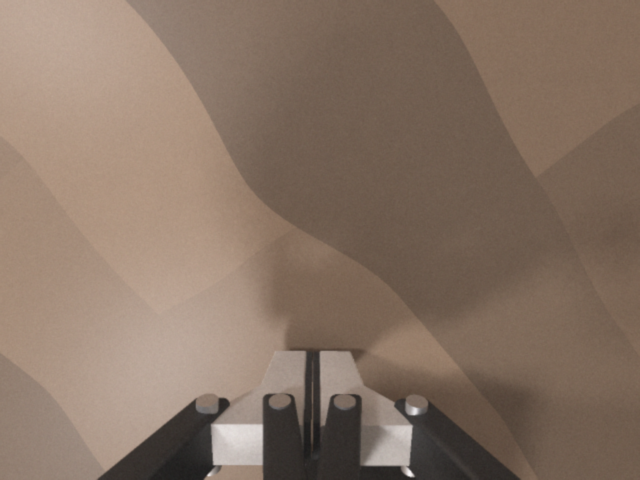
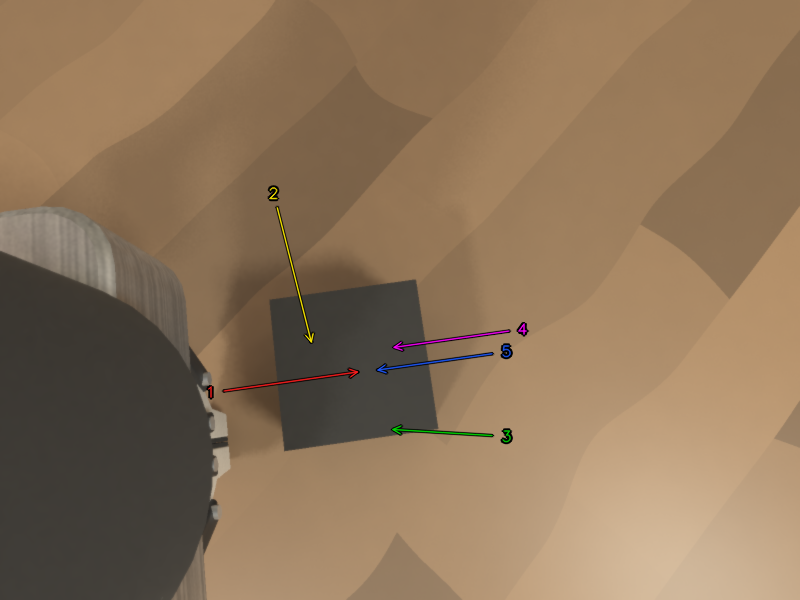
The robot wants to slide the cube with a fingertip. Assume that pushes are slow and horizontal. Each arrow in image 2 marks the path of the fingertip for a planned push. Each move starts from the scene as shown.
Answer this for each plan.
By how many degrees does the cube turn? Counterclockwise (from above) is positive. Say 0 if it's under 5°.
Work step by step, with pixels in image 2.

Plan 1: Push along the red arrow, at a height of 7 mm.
Center of mass: (358, 368)
Path: (223, 391) to (357, 372)
The line of the push goes through the center of mass.
That leaves almost no lever to turn it.
Answer: 0

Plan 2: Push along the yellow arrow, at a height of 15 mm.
Center of mass: (358, 368)
Path: (277, 207) to (311, 341)
Looking along the push, its line passes 15 mm right of the center of mass.
Pushing on the right turns it counterclockwise.
Answer: 46
